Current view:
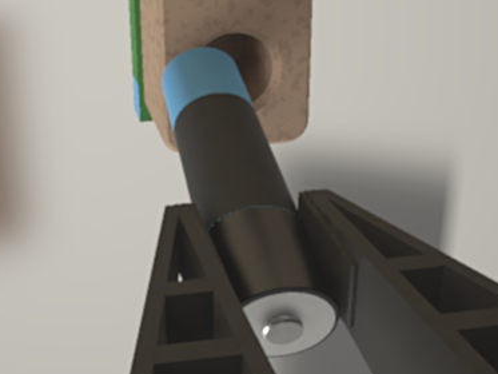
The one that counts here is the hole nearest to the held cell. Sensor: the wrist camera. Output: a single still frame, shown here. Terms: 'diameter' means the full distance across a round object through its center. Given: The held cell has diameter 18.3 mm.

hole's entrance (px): [234, 74]
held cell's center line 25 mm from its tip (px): [222, 148]
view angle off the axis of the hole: 27°
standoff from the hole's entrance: 0.2 cm
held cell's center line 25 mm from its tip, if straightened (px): [230, 121]
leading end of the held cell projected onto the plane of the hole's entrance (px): [196, 74]
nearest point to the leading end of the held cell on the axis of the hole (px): [238, 77]
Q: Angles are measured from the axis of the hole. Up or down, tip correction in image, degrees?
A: Down 16°
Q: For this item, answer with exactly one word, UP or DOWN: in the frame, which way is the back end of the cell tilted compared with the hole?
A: DOWN
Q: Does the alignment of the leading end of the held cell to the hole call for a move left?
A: no
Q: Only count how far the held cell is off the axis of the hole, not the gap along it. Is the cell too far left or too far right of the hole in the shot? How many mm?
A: Left, 10 mm
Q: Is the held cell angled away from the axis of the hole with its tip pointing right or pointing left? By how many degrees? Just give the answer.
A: 2° right
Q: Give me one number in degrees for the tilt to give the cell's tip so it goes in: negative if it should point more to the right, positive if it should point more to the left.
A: +2°
